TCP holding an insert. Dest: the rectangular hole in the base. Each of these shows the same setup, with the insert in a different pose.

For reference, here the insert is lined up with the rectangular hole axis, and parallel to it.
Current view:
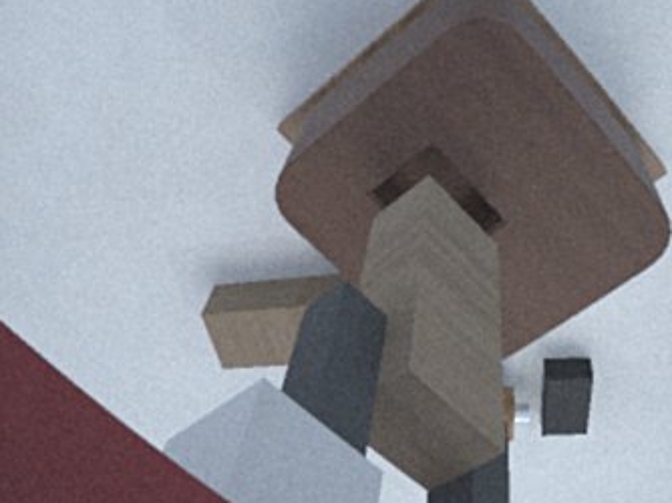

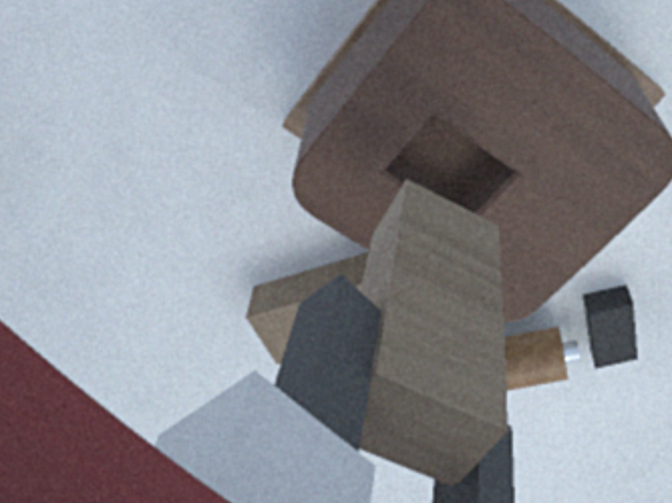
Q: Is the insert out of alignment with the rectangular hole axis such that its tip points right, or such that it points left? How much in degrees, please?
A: Right, 4°
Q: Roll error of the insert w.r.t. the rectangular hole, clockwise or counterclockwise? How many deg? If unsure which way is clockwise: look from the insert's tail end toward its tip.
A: Counterclockwise, 9°
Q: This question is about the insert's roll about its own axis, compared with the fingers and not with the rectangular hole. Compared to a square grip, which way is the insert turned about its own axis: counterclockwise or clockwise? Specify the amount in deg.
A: Counterclockwise, 20°
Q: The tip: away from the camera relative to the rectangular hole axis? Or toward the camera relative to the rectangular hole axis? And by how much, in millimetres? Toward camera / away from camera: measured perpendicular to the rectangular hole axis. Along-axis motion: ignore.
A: Away, 3 mm
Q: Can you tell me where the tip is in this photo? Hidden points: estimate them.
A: (435, 230)
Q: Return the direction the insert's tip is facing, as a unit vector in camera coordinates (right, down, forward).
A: [0.10, -0.46, 0.88]

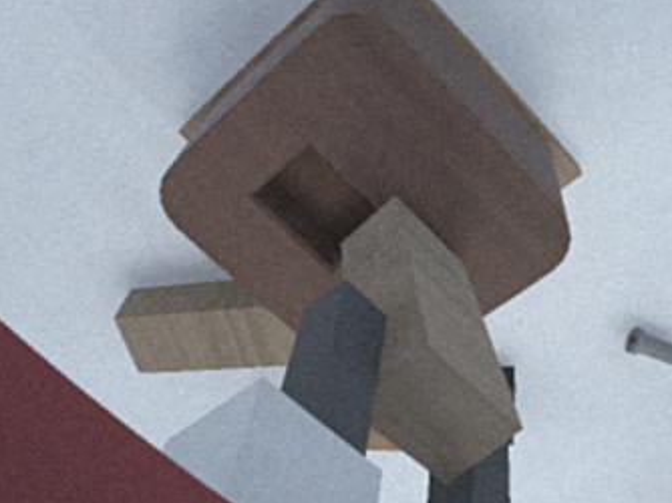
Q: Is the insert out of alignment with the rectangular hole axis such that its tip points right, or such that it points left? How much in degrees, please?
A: Left, 7°
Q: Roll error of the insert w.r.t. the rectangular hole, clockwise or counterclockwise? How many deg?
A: 0°
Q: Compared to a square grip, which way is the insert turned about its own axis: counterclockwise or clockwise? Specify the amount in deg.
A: 0°
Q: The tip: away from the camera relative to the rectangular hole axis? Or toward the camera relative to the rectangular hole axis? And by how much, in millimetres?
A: Away, 4 mm
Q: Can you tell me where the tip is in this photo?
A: (402, 253)
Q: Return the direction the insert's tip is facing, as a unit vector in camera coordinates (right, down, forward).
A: [-0.07, -0.33, 0.94]

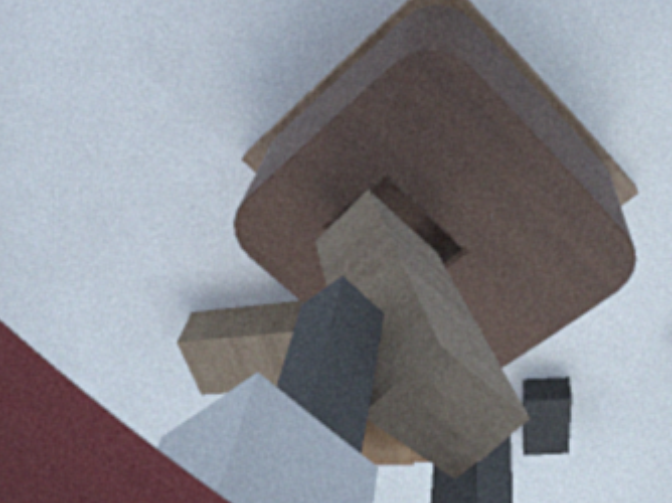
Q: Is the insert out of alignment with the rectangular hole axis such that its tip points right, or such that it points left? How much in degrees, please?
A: Left, 15°
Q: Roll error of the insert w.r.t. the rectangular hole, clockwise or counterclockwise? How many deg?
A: Clockwise, 2°
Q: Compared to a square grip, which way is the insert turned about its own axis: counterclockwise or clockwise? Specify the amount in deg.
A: Counterclockwise, 1°
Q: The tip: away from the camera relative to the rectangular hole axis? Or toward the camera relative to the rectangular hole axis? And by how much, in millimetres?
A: Toward, 1 mm
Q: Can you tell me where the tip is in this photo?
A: (377, 247)
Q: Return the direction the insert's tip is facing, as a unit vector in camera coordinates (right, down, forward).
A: [-0.19, -0.35, 0.92]

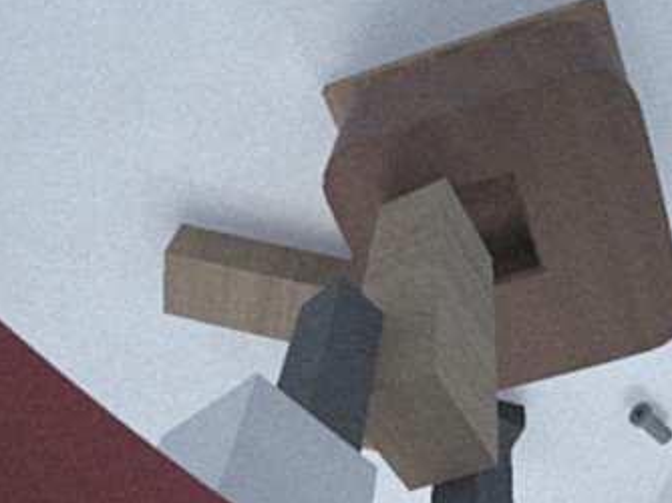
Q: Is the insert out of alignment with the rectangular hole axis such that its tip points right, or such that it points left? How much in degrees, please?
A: 0°
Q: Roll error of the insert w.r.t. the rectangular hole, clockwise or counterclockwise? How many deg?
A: Counterclockwise, 8°
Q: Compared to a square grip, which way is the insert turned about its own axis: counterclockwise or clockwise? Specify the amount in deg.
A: Clockwise, 14°
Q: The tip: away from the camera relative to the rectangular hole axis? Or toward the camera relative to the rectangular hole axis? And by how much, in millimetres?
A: Toward, 2 mm
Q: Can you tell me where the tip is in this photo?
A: (436, 233)
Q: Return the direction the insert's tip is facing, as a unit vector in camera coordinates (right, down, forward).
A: [0.10, -0.46, 0.88]

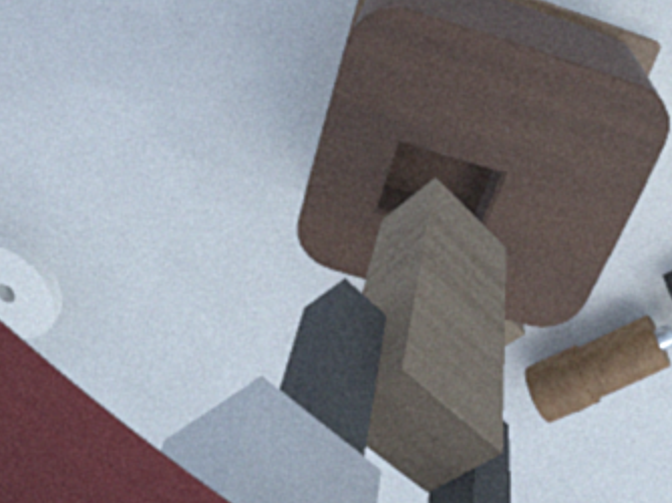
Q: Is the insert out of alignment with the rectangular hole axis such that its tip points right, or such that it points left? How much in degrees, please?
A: Right, 2°
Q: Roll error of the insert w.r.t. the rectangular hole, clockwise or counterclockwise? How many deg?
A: Clockwise, 29°
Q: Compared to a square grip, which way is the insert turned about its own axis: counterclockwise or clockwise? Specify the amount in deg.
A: Counterclockwise, 2°
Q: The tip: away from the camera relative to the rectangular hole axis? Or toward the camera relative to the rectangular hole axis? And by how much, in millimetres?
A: Away, 1 mm
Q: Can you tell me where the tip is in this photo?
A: (444, 234)
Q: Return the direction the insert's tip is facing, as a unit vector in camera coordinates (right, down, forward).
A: [0.14, -0.45, 0.88]

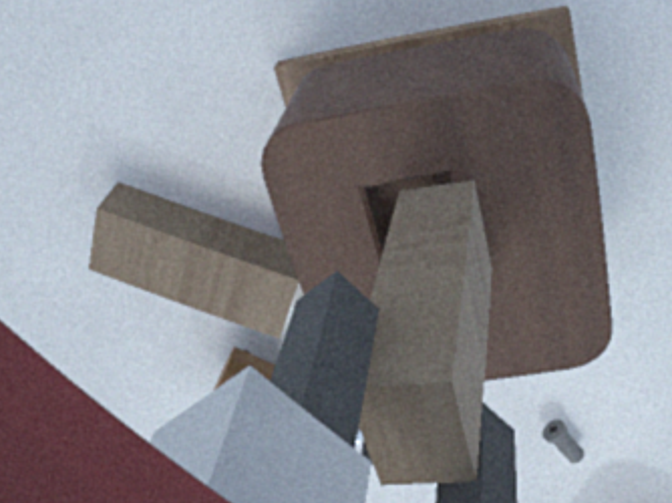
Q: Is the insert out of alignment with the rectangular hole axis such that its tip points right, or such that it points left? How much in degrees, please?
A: Right, 3°
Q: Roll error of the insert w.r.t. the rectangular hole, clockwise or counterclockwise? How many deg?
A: 0°
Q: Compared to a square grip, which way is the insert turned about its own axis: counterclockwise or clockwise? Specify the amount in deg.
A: Clockwise, 30°
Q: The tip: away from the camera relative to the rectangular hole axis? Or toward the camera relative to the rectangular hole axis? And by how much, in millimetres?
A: Toward, 1 mm
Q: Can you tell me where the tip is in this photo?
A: (447, 231)
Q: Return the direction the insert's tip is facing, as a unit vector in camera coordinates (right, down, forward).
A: [0.15, -0.47, 0.87]

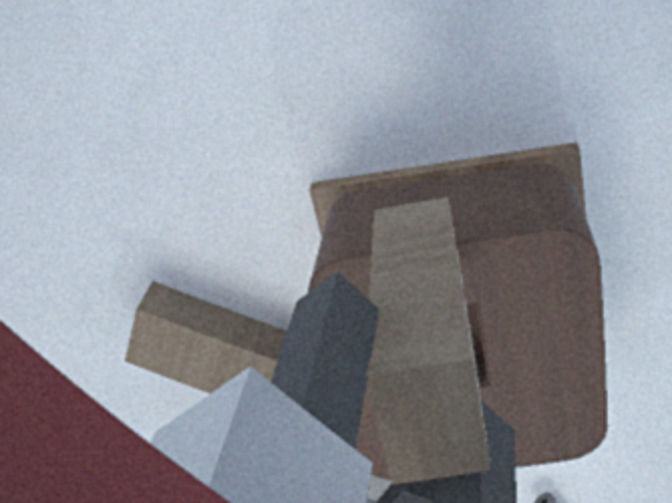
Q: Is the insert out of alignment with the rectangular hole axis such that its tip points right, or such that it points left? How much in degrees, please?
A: Left, 3°
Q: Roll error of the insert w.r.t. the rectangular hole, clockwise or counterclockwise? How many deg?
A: 0°
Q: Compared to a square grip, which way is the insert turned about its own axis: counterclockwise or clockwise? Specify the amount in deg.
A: Clockwise, 32°
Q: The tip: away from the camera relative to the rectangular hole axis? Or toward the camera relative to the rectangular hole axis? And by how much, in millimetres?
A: Toward, 32 mm
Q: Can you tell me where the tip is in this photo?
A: (420, 249)
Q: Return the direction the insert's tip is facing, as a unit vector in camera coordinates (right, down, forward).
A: [0.02, -0.36, 0.93]
